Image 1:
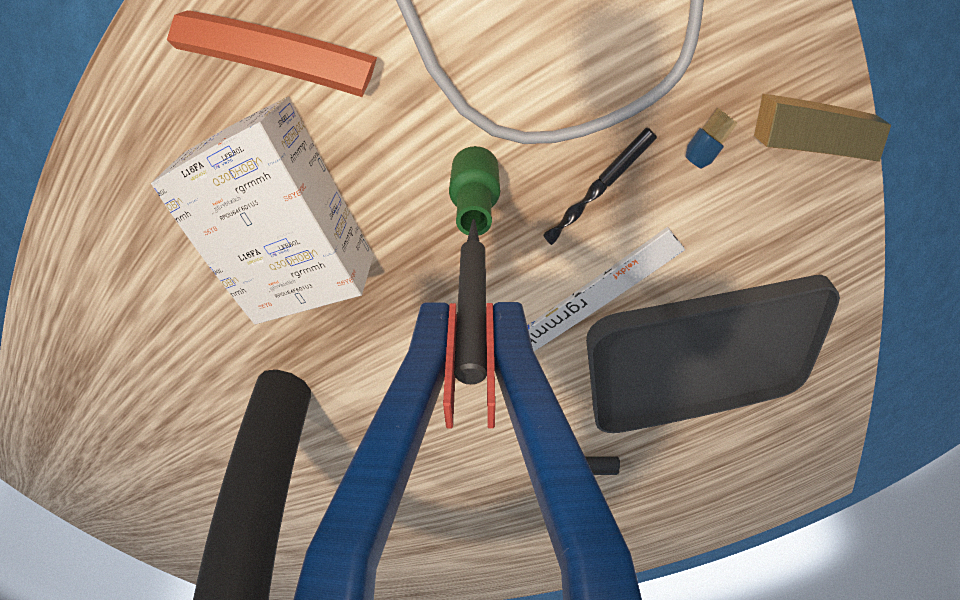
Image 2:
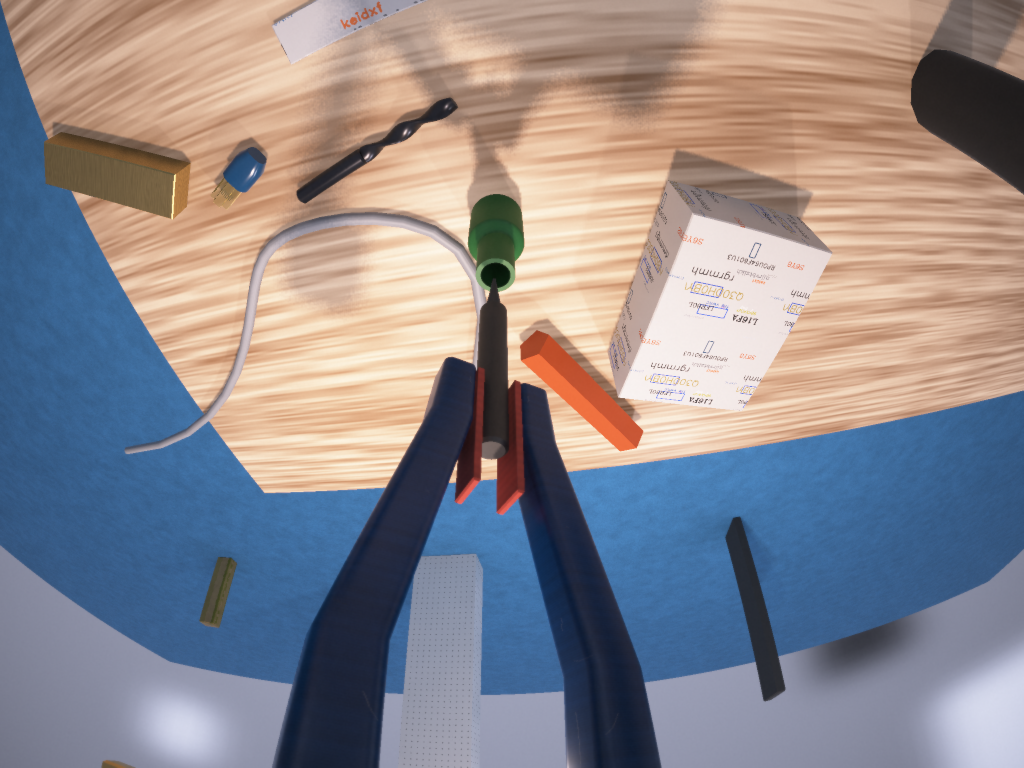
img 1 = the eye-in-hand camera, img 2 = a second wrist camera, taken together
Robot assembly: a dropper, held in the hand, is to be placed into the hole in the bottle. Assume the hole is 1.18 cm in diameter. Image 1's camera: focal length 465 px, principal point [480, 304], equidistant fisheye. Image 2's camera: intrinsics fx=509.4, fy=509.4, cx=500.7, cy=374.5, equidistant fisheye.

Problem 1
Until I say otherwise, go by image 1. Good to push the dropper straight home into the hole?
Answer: Yes. It's lined up and straight, so slide it straight in.
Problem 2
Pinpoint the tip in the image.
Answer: [473, 220]
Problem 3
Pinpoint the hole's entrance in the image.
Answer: [473, 221]
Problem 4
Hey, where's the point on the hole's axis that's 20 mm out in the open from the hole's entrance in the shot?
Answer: [473, 248]
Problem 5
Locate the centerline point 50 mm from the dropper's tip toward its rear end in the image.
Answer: [472, 297]
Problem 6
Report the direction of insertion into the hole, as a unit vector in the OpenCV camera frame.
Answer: [0.00, -0.68, 0.74]
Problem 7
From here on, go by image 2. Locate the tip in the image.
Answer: [494, 279]
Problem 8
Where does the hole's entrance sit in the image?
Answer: [495, 275]
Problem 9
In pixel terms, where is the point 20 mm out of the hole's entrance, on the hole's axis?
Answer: [495, 304]
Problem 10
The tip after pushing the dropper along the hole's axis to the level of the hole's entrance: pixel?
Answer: [494, 278]
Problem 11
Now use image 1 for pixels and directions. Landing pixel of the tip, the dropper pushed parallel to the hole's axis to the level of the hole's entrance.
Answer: [473, 218]
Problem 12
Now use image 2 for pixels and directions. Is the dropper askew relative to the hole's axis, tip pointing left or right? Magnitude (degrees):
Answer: 0.0°
